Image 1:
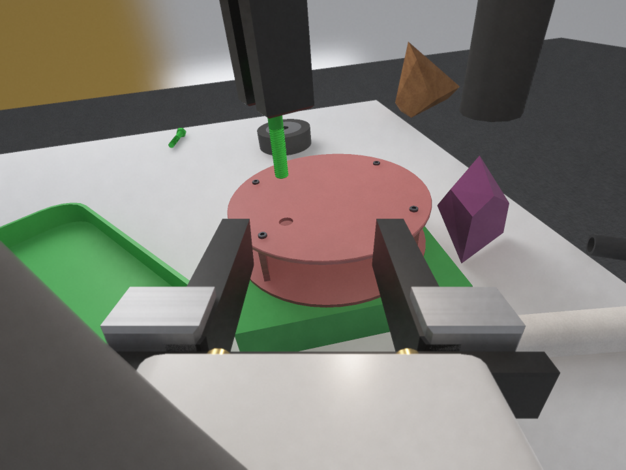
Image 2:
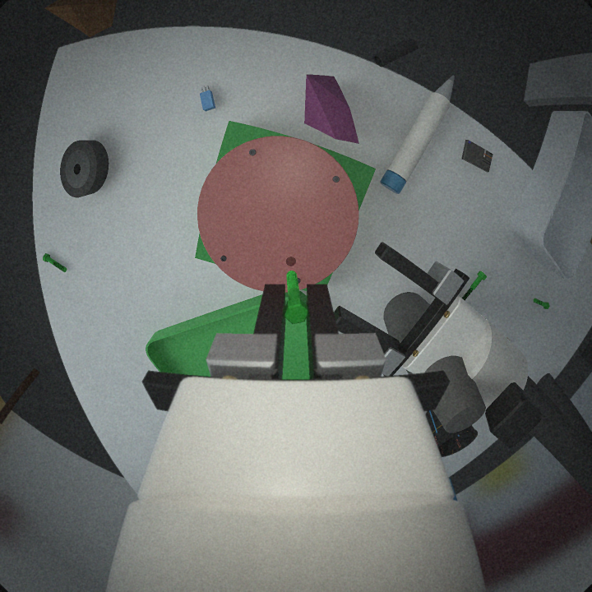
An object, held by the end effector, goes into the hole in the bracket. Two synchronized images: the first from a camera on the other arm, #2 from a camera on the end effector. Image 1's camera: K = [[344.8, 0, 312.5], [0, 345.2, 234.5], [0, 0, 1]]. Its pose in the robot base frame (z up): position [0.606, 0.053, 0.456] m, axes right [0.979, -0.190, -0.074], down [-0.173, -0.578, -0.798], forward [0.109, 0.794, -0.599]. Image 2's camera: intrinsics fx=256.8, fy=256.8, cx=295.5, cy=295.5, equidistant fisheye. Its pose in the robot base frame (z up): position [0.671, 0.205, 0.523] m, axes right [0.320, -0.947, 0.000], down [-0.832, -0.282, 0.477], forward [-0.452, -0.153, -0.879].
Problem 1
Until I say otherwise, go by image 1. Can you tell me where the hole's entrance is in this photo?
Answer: [285, 221]
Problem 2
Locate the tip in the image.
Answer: [281, 175]
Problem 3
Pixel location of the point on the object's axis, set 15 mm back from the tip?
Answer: [278, 142]
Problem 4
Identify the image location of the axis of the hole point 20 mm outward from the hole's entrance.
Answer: [280, 184]
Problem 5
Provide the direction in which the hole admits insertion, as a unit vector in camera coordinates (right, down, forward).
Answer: [0.07, 0.80, 0.60]
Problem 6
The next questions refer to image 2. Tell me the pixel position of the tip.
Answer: [291, 275]
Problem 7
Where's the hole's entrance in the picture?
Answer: [291, 261]
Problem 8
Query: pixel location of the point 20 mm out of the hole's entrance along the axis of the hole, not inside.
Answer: [290, 273]
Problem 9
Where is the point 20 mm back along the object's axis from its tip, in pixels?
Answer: [293, 291]
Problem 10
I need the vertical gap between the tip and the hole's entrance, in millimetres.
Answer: 24.2
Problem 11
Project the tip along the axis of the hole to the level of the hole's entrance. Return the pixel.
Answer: [292, 260]
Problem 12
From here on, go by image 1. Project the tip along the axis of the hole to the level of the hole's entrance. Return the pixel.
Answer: [288, 221]
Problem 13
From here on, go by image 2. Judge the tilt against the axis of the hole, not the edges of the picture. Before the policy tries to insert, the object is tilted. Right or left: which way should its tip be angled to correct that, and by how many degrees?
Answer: Right, 4 degrees
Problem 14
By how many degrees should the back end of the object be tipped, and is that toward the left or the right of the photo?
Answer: 4°, toward the left.
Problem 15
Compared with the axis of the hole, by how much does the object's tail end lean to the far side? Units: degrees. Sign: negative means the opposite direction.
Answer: 0
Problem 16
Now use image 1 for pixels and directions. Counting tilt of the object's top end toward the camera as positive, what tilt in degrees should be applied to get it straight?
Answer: -4°
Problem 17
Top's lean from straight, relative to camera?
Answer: 4° toward the camera.
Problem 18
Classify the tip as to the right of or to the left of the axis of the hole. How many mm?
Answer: 1.1 mm right
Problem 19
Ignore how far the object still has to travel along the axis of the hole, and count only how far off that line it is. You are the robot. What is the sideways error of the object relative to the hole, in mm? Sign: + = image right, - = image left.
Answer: +1.1 mm
